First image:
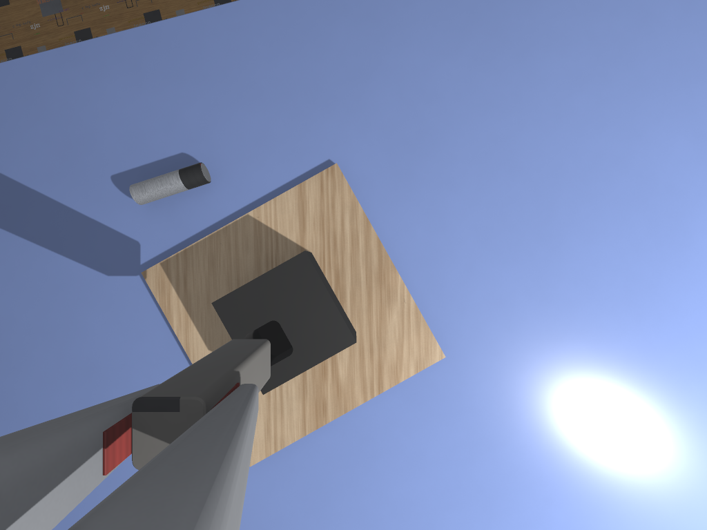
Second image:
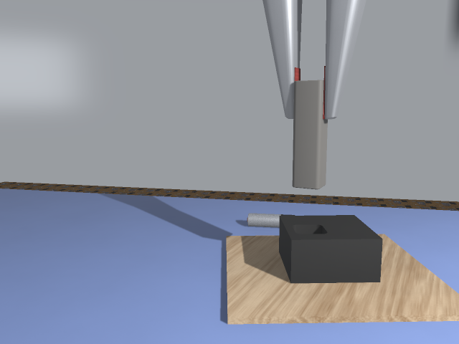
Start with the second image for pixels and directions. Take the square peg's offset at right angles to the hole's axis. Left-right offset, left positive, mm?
1.0 mm
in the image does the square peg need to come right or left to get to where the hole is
right
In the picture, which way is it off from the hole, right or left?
left
